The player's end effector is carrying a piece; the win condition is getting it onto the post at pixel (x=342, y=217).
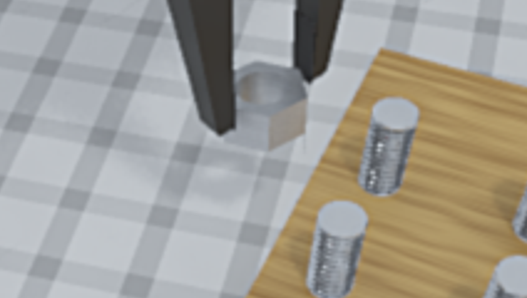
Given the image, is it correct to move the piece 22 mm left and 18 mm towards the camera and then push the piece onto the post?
No. That move goes the wrong way. Swing the piece's upper end 3.7° right and 5.3° towards the camera, pivoting on its leading end. Shift the piece 22 mm right and 18 mm towards the camera. Then push it straight on.
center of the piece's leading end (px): x=261, y=124
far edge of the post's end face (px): x=344, y=199
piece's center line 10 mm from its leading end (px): x=262, y=88
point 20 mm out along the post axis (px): x=355, y=154
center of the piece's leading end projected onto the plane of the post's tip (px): x=258, y=152
